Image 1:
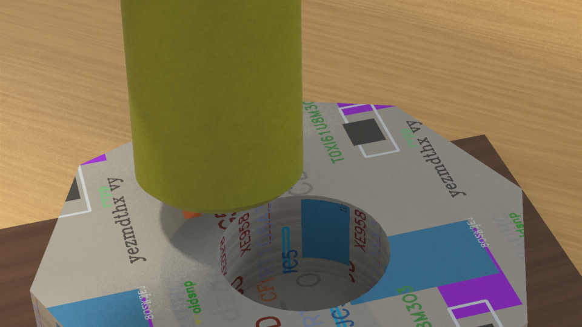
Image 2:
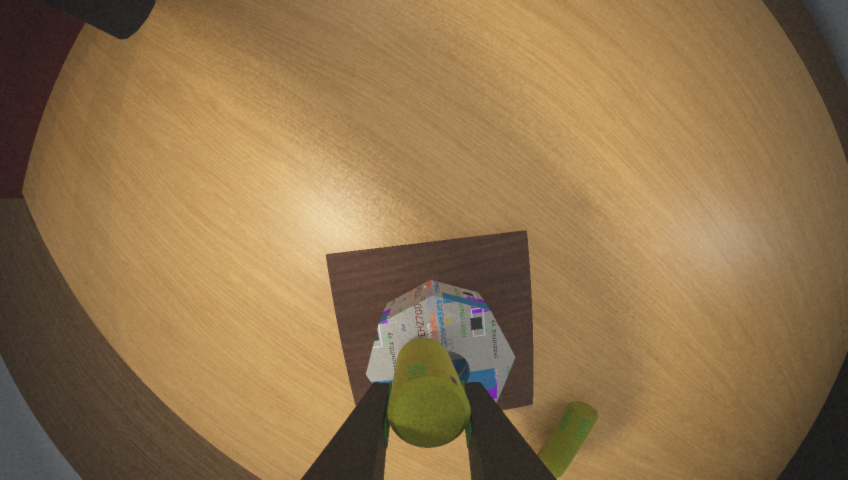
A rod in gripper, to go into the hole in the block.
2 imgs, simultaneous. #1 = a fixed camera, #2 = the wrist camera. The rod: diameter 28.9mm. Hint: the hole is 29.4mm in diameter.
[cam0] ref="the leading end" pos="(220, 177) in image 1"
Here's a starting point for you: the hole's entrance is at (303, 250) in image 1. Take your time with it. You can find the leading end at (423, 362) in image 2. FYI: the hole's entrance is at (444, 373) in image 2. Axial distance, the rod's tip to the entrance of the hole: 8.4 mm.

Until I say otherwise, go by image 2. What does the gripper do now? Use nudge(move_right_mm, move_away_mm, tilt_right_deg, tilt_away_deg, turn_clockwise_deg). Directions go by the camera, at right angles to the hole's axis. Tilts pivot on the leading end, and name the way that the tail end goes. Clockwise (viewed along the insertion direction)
nudge(11.7, 12.6, -3, 10, 0)
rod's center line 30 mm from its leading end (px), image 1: (211, 14)
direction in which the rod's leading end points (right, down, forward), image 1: [0.02, 0.88, 0.47]
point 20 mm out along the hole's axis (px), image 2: (447, 391)
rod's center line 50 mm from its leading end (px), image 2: (427, 397)
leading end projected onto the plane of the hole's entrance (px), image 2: (423, 355)
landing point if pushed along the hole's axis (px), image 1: (222, 214)

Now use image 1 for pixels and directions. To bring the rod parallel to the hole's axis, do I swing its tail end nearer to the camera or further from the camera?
nearer

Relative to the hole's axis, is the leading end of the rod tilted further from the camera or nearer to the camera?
nearer
